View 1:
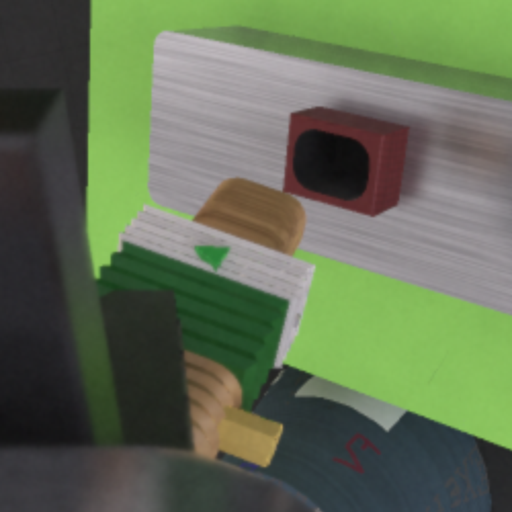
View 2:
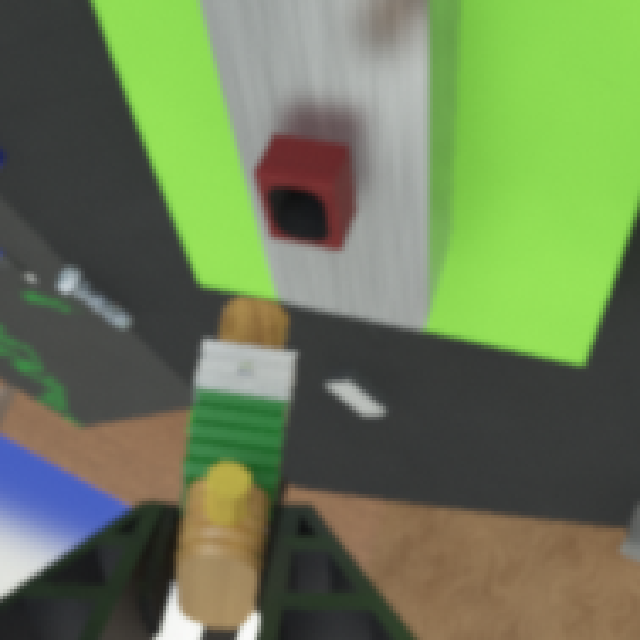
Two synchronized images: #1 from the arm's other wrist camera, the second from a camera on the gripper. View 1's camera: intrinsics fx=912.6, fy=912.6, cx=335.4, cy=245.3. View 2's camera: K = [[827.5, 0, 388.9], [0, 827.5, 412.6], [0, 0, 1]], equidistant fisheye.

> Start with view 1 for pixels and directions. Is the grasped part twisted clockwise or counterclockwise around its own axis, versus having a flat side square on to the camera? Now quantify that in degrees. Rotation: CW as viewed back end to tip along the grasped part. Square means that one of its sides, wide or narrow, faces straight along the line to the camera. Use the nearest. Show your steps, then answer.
Across its tip, its midline runs from (218, 197) to (303, 227)
Square to the camera, that would run from (222, 187) to (298, 237)
So it's rolled about 17° counterclockwise
Final answer: Counterclockwise, 17 degrees
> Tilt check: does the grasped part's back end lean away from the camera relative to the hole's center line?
No
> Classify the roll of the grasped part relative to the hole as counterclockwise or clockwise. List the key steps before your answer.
Across its tip, its midline runs from (218, 197) to (303, 227)
Matched to the hole, that would run from (218, 205) to (304, 219)
So it's rolled about 12° clockwise
Final answer: Clockwise
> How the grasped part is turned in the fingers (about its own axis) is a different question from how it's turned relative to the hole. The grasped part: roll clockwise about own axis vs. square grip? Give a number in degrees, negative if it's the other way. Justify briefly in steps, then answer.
Across its tip, its midline runs from (218, 197) to (303, 227)
Square in the fingers, that would run from (218, 205) to (304, 219)
So it's rolled about 12° clockwise
Final answer: 12
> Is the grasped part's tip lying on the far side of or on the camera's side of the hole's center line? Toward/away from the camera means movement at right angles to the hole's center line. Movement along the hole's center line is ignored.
Camera's side
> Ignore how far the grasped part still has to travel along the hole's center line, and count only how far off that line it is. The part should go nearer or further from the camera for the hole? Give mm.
Further, 2.6 mm.
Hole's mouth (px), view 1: (330, 164)
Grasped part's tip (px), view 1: (260, 212)
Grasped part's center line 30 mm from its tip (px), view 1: (194, 313)
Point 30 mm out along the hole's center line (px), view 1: (247, 193)
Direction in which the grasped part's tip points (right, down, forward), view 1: [0.27, -0.54, 0.80]
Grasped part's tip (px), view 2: (254, 329)
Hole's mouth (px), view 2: (298, 214)
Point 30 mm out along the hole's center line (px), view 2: (251, 331)
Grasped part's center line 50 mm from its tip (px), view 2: (220, 559)
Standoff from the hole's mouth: 31.7 mm
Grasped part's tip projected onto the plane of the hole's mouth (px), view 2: (305, 203)
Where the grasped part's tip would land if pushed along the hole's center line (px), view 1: (347, 179)
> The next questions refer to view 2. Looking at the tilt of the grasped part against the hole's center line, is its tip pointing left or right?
Left
